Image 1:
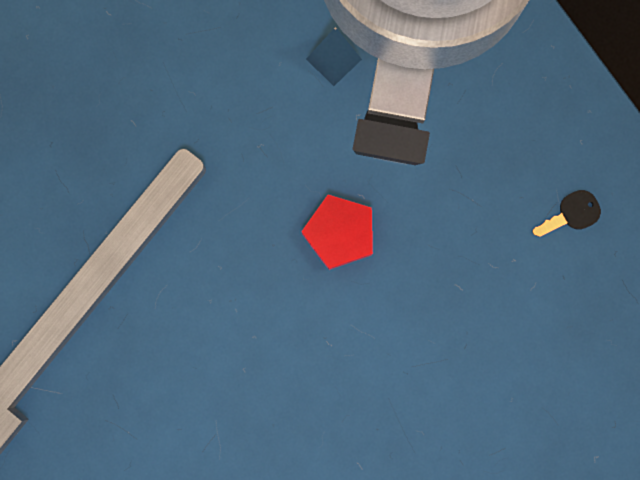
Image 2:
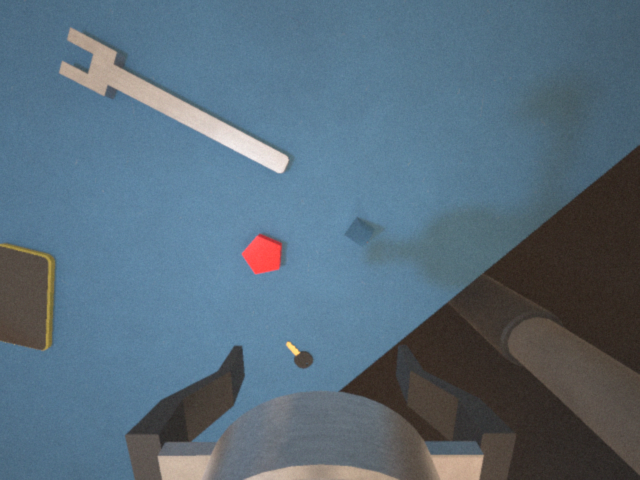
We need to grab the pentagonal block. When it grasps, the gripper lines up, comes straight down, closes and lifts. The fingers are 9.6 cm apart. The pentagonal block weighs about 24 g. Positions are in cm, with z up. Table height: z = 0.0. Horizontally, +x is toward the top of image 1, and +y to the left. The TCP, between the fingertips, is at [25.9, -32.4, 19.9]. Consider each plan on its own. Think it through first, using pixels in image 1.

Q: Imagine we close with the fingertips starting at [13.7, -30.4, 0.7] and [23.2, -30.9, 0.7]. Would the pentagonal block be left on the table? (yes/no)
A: Open fingertips: [349, 302] and [355, 170]
Their height above the table: 0.7 cm
Way in: clear.
The fingers overlap it by 0.8 cm from their tips.
Width at the pads: 4.8 cm
Once gripped, the pads press on it about 20° from head-on.
Weight: about 24 g
Center of mass: [340, 232], 0.8 cm horizontally from the middle of where it's gripped
The pads can hold that.
Answer: no

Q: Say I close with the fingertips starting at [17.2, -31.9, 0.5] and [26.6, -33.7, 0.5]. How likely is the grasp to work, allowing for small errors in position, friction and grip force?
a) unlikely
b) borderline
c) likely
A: Open fingertips: [370, 253] and [393, 126]
Their height above the table: 0.5 cm
Way in: a finger hits the pentagonal block at [353, 256].
Answer: a

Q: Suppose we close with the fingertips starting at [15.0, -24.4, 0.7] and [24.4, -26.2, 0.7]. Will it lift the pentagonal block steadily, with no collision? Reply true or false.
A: Open fingertips: [265, 283] and [291, 154]
Their height above the table: 0.7 cm
Way in: clear.
Between the pads: nothing. They close 0.7 cm to the side of it.
Answer: false

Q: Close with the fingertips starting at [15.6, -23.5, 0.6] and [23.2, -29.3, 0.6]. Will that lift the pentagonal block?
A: Open fingertips: [253, 275] and [334, 170]
Their height above the table: 0.6 cm
Way in: clear.
The fingers overlap it by 0.8 cm from their tips.
They meet a corner or a slope.
That's too steep for friction to hold.
Answer: No.
